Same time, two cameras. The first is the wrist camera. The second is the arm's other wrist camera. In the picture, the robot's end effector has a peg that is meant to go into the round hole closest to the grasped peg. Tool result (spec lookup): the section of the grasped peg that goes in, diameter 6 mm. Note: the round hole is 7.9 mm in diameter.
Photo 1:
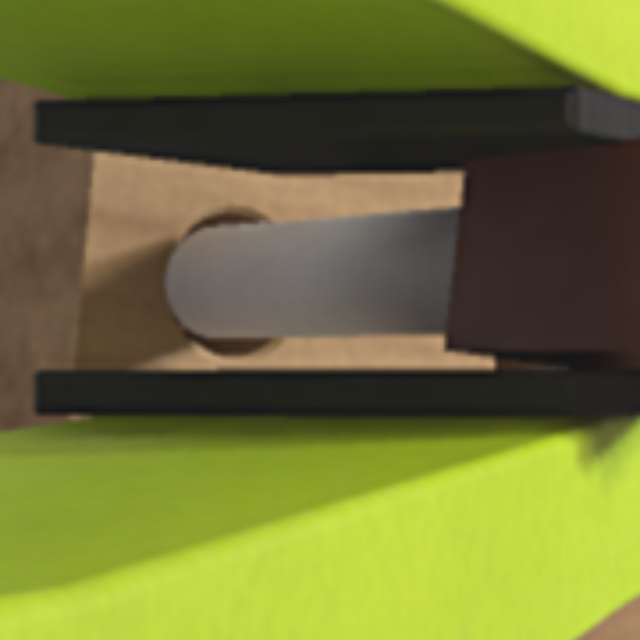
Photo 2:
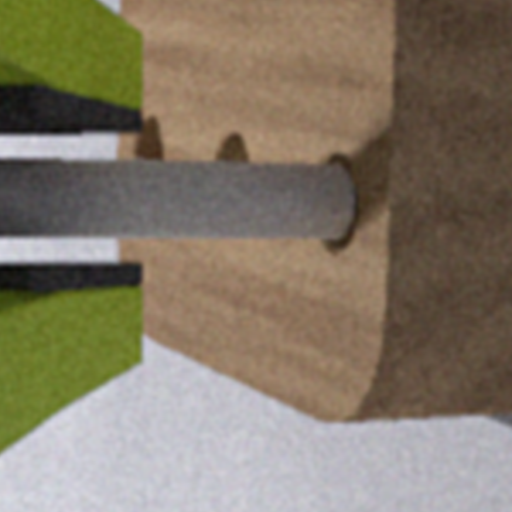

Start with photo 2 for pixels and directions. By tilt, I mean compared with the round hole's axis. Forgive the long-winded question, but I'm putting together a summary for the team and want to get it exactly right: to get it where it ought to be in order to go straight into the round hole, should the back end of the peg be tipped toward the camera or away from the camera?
Away
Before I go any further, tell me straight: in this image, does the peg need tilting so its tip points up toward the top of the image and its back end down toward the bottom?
Yes
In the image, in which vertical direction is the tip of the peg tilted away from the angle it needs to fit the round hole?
Down
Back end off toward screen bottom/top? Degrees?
Toward screen top, 1.8°
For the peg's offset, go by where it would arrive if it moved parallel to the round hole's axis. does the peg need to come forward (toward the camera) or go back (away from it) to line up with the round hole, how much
back, 2 mm
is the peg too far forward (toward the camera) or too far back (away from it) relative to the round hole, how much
too far forward, 2 mm
